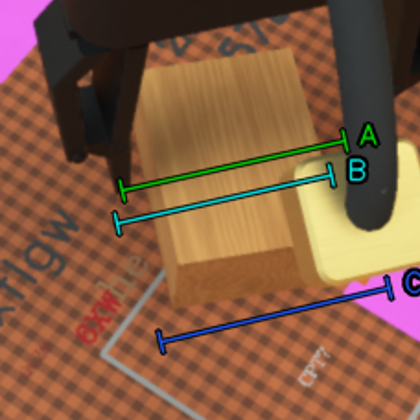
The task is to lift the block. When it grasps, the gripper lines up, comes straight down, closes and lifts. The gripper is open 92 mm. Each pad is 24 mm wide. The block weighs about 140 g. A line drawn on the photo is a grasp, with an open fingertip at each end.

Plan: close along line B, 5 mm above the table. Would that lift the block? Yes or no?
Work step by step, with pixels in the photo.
Open fingertips: (117, 223) and (331, 175)
Way in: clear.
The fingers overlap it by 37 mm from their tips.
Width at the pads: 65 mm
Once gripped, the pads press on it head-on.
Weight: about 140 g
Center of mass: (232, 177), 2 mm horizontally from the middle of where it's gripped
The pads can hold that.
Answer: Yes
